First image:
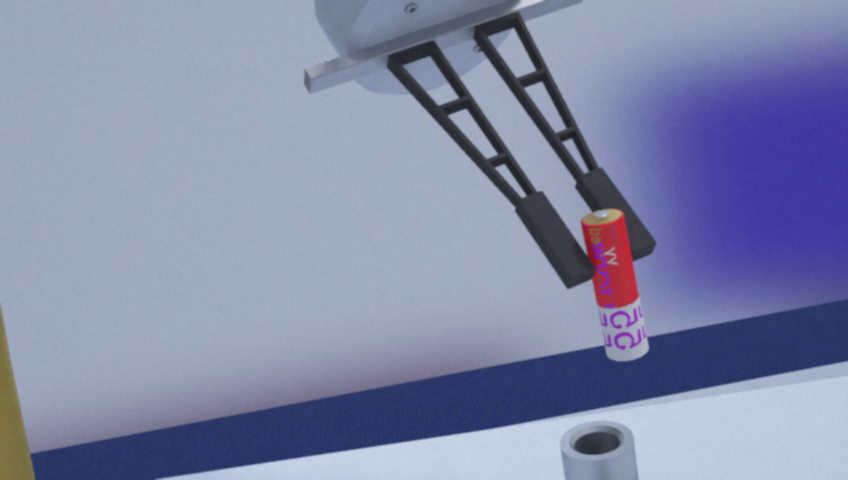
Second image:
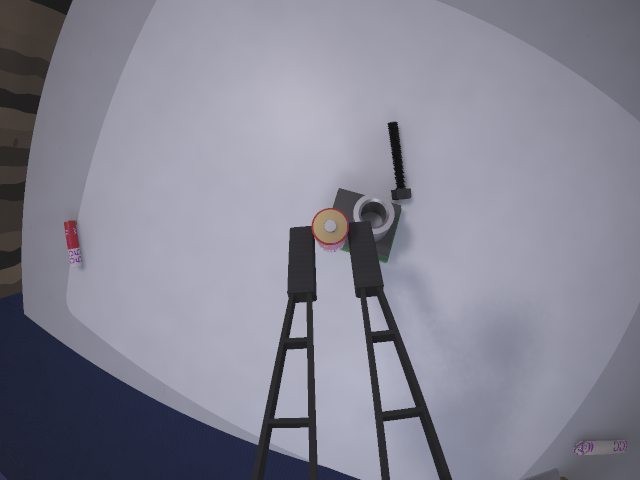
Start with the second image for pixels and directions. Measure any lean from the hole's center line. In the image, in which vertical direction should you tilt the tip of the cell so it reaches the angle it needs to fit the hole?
Down

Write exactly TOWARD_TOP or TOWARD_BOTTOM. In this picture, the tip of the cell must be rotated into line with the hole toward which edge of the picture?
TOWARD_BOTTOM

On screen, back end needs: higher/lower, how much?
Higher, 3°

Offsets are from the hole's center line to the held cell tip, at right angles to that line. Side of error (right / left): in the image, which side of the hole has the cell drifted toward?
Left

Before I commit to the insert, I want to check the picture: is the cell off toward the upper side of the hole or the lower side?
It's off toward the lower side in the picture.

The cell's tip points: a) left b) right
a

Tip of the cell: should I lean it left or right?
Right.

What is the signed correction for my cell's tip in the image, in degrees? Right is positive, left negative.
3°
